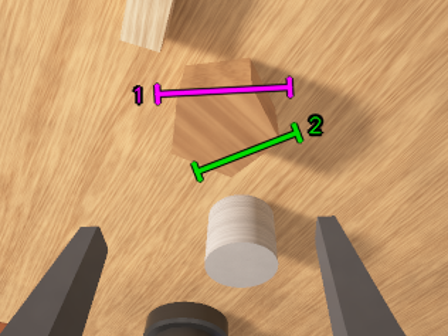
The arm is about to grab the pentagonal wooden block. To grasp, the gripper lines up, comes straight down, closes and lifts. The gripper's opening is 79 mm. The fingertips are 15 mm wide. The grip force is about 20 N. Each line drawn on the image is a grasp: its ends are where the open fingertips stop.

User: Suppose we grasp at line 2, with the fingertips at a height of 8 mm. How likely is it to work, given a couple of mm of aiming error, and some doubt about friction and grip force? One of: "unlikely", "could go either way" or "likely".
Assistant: unlikely
